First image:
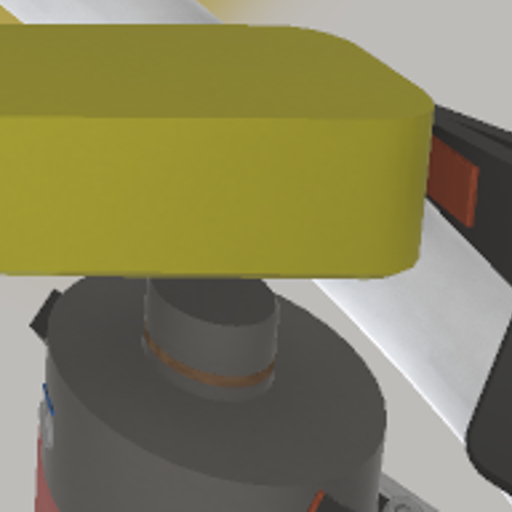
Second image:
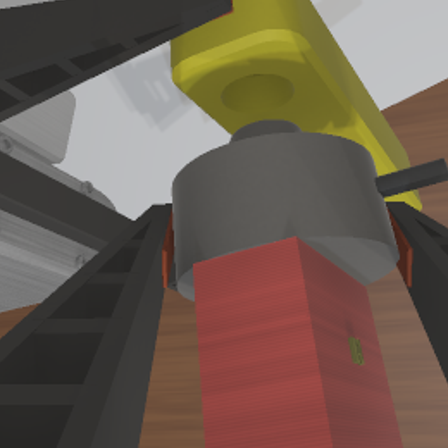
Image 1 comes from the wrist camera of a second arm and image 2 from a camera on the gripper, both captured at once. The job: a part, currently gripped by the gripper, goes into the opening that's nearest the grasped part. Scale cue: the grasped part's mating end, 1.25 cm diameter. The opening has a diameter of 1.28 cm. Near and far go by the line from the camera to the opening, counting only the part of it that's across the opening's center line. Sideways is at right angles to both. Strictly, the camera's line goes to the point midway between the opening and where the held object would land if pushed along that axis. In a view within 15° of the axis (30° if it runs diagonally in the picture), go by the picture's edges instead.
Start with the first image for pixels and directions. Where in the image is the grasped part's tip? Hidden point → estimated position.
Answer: (211, 287)
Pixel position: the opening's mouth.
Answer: (231, 218)
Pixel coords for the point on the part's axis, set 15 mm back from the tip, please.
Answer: (201, 417)
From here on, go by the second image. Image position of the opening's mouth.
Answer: (257, 94)
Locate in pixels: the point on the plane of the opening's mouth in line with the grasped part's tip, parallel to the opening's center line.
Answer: (260, 98)
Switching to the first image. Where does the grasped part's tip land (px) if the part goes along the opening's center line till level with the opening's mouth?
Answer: (216, 219)
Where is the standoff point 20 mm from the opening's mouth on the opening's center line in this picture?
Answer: (219, 395)
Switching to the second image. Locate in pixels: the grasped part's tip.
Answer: (265, 137)
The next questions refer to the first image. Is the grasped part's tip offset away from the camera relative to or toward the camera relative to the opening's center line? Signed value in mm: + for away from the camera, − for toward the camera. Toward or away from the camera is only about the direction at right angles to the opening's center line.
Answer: -1
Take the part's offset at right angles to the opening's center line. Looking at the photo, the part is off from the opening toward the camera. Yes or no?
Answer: Yes
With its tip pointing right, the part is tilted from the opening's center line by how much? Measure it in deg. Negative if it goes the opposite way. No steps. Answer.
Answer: 1
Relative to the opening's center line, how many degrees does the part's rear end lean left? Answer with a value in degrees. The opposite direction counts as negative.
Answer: 1
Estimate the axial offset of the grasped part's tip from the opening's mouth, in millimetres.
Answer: 8 mm
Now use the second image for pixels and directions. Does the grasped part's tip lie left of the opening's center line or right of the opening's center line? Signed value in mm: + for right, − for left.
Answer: 0
